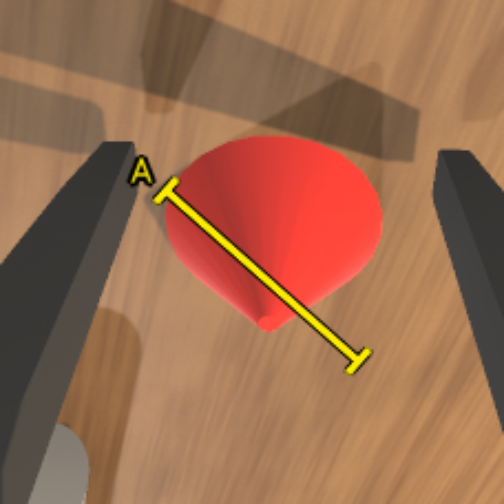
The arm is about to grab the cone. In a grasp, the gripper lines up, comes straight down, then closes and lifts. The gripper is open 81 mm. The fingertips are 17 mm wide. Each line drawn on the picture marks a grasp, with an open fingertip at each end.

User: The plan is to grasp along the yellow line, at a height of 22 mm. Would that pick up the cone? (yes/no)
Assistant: no
